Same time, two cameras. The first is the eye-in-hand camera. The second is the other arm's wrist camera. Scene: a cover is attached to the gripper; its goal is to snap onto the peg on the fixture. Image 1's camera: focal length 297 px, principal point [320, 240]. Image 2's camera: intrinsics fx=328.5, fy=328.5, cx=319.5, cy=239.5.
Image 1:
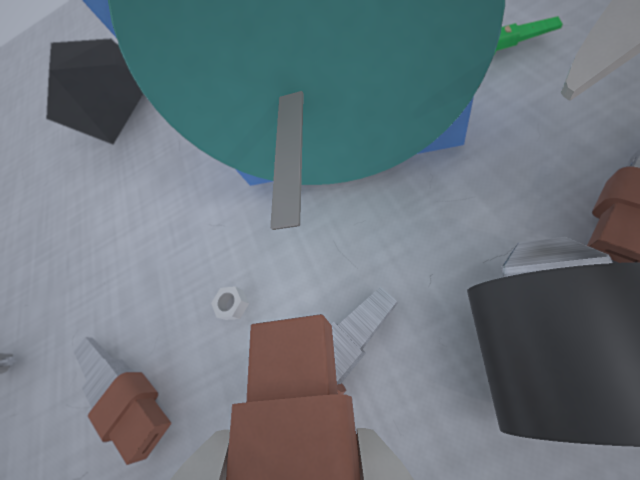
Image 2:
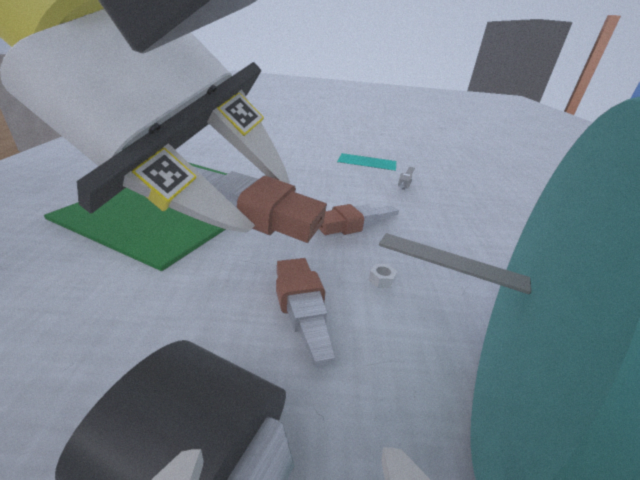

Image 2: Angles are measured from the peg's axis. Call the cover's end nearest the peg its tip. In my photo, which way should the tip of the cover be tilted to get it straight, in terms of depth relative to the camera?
Toward the camera
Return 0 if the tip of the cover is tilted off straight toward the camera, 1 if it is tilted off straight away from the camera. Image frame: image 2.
1
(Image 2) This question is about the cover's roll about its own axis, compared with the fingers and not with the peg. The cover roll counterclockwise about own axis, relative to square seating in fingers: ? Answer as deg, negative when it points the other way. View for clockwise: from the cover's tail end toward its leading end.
+14.7
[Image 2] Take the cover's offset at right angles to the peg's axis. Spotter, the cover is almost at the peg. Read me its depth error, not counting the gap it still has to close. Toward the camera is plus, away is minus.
+3.0 mm
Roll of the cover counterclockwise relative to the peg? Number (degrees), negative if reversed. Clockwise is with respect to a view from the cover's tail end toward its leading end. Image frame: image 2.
-3.4
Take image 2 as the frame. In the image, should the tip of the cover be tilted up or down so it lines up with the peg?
up
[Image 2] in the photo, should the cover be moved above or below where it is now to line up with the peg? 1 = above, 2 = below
1
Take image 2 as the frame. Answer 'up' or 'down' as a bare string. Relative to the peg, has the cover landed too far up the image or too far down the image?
down
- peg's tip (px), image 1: [285, 227]
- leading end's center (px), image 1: [292, 324]
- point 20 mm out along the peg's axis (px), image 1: [282, 290]
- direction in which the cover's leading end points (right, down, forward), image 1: [-0.07, -0.85, 0.52]
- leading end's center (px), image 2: [317, 222]
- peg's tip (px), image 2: [381, 239]
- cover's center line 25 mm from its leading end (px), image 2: [269, 205]
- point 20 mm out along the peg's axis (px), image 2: [340, 225]
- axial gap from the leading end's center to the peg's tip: 0.0297 m
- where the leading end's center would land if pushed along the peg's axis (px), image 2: [379, 242]
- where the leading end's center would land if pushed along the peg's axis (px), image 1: [295, 226]
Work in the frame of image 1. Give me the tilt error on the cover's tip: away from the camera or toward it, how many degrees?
Away from the camera, 7.8°
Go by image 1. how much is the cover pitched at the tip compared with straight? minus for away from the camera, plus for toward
-7.8°
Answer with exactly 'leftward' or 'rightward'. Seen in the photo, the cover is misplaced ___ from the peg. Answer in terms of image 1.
rightward
